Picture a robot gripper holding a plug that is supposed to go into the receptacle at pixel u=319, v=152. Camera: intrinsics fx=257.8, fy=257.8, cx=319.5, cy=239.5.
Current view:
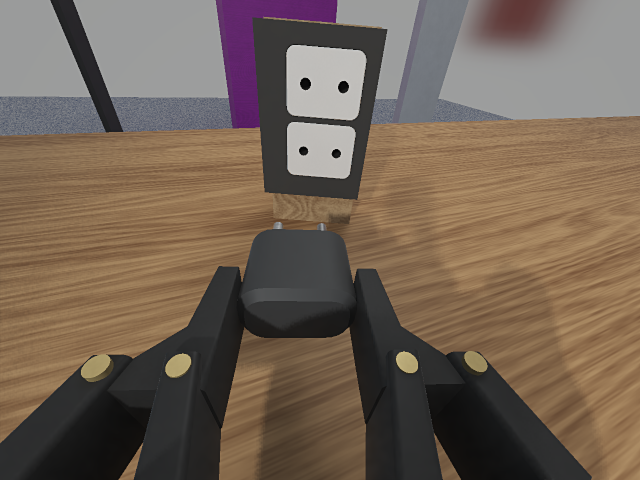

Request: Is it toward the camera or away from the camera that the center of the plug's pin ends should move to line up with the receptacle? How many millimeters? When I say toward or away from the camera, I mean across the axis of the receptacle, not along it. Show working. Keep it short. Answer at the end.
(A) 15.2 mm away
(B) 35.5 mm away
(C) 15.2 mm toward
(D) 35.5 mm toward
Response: Tip at (300, 226), receptacle at (319, 152)
Gap along the axis ≈ 54.5 mm
Pushed straight in, it lands at (309, 175)
Its miss has a component of 24.6 px away from the camera
Scale that way ≈ 1.62 px/mm
Offset = 24.6 / 1.62 = 15.2 mm
=> C
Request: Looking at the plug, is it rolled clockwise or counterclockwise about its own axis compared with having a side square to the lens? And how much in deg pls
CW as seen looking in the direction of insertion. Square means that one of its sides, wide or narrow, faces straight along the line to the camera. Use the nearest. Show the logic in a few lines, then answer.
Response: Across its tip, its midline runs from (273, 225) to (325, 226)
Square to the camera, that would run from (273, 225) to (325, 226)
So it's rolled about 0°
=> 0 degrees
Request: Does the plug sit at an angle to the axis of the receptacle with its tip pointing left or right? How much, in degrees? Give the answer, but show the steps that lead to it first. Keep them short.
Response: Tip at (300, 226)
30 mm back along its center line: (298, 274)
If it were straight, that would be at (291, 274)
The difference has a component of 7.5 px right
At about 2.83 px/mm, that's 7.5 / 2.83 = 2.7 mm
Its back end leans asin(2.7 / 30) = 5° that way, so its tip points left
=> Left, 5 degrees
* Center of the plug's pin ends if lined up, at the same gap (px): (314, 197)
